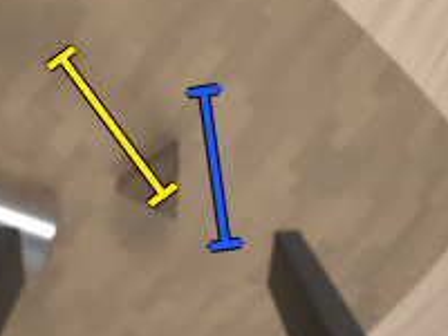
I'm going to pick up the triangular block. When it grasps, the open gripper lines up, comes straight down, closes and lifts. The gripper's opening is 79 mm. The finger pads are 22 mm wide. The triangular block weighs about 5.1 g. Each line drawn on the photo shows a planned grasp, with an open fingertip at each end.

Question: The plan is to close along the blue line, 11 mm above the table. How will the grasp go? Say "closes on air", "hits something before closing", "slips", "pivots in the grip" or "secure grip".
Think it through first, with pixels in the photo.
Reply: Open fingertips: (203, 91) and (225, 244)
Way in: clear.
Between the pads: nothing. They close 4 mm to the side of it.
Answer: closes on air
